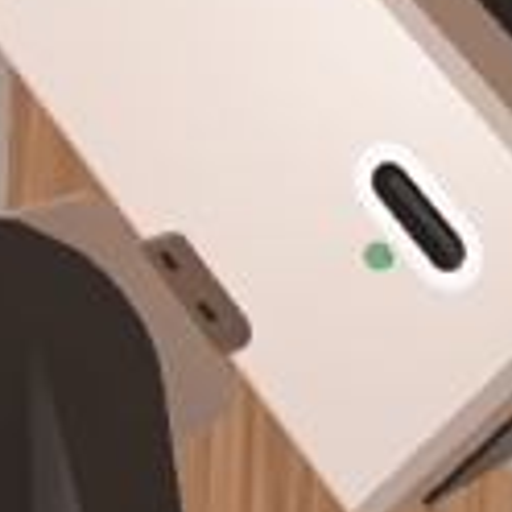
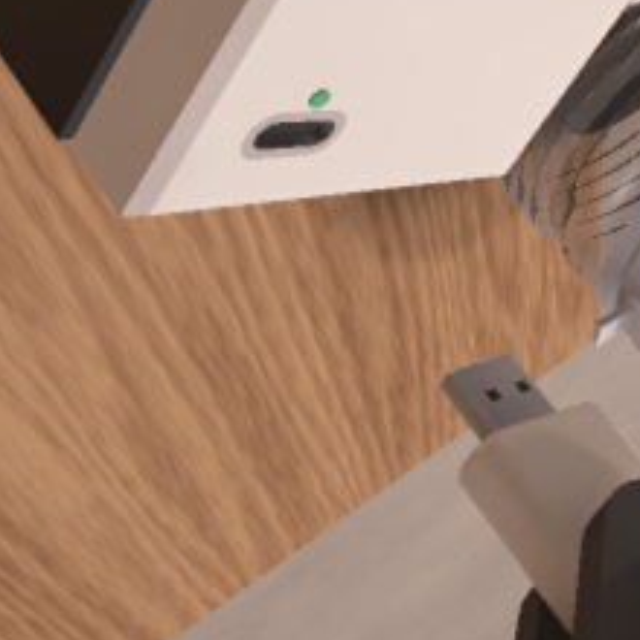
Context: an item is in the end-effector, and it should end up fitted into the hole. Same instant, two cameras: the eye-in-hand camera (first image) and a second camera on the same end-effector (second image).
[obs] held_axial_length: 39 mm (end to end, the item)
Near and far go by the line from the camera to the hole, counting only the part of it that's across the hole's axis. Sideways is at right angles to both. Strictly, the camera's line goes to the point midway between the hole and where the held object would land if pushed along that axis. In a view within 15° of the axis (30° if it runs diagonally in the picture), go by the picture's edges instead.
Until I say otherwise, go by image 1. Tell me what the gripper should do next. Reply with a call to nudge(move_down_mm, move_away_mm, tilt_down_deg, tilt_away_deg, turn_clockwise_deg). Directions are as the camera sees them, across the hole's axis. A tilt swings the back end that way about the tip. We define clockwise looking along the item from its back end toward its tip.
nudge(0.0, 0.0, 0, 0, 0)
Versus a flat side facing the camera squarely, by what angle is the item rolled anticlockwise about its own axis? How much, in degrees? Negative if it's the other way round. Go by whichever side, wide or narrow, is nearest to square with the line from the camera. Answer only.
22
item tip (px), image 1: [206, 289]
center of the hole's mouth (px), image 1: [418, 216]
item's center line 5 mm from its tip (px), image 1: [159, 305]
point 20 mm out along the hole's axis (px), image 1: [269, 267]
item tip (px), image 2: [475, 369]
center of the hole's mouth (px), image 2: [295, 134]
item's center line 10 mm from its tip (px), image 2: [550, 466]
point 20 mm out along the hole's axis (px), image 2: [424, 303]
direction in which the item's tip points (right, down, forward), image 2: [-0.62, -0.68, 0.40]
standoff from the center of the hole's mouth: 27.3 mm
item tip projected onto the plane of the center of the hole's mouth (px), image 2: [295, 134]
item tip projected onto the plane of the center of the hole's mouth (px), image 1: [418, 216]
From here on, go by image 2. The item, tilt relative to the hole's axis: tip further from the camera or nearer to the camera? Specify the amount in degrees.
0°
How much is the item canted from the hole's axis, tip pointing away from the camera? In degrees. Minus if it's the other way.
0
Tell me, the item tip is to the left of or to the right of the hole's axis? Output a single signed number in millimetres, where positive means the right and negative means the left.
0.0
